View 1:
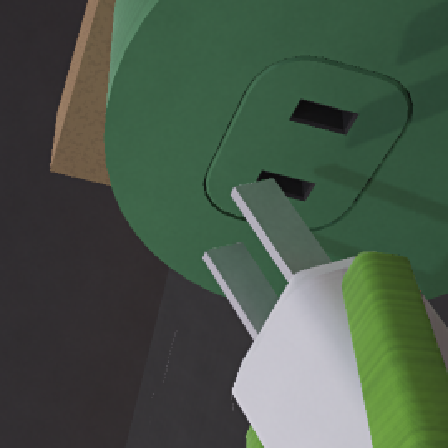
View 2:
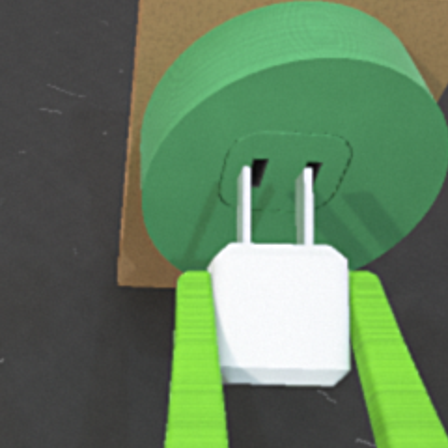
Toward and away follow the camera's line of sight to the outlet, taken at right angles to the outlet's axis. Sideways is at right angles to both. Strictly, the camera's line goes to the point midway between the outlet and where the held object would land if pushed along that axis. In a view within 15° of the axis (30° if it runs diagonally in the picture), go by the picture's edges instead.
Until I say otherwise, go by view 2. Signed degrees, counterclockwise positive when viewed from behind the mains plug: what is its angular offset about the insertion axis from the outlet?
+4
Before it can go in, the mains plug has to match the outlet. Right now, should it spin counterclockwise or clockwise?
clockwise
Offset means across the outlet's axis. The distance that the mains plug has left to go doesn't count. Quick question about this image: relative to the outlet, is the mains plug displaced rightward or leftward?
It's displaced leftward.
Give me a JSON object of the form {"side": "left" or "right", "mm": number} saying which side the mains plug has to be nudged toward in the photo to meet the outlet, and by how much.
{"side": "right", "mm": 1.8}
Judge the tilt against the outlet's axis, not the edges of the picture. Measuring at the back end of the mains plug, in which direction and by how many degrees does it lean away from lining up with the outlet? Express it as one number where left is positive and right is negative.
+12°
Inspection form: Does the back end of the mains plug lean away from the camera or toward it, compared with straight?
The back end leans 26° away from the camera.
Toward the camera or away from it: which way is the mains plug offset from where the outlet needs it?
Toward
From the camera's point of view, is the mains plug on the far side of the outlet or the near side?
The near side
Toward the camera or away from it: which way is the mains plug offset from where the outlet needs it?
Toward
